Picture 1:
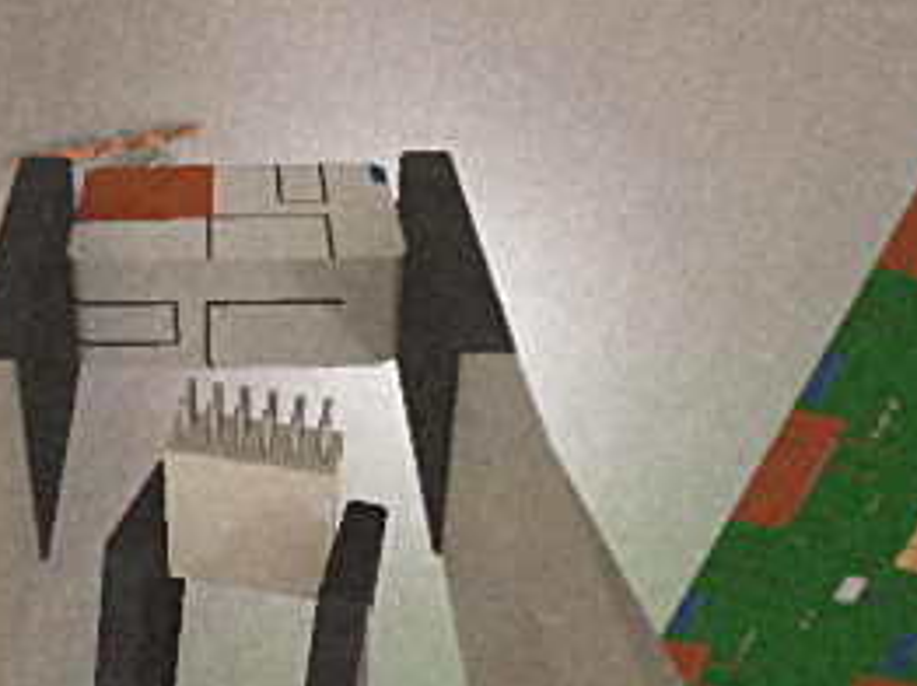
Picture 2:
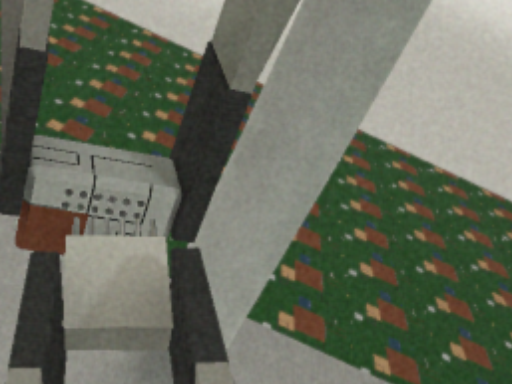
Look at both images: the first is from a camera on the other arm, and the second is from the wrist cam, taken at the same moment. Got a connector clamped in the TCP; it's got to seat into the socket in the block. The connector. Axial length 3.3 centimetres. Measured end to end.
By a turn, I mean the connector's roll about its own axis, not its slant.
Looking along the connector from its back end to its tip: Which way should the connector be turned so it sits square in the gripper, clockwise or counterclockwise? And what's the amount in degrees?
3.7 degrees counterclockwise
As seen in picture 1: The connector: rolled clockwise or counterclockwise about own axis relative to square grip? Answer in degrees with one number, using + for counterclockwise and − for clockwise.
+3.7
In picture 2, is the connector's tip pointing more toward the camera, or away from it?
away
